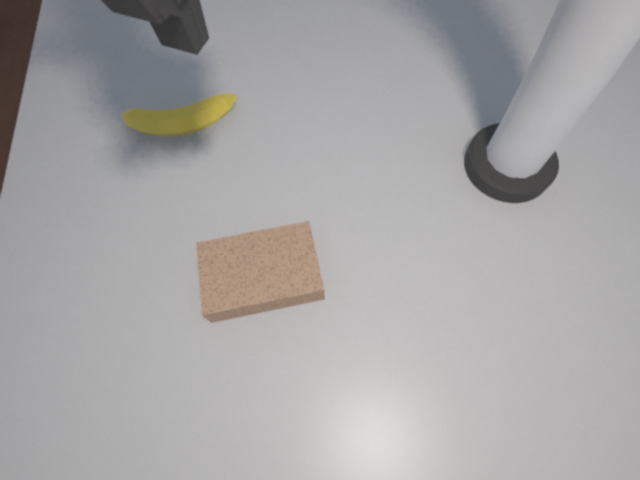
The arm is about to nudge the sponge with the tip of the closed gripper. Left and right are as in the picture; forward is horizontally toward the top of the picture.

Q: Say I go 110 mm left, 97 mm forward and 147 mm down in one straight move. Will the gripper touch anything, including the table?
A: No
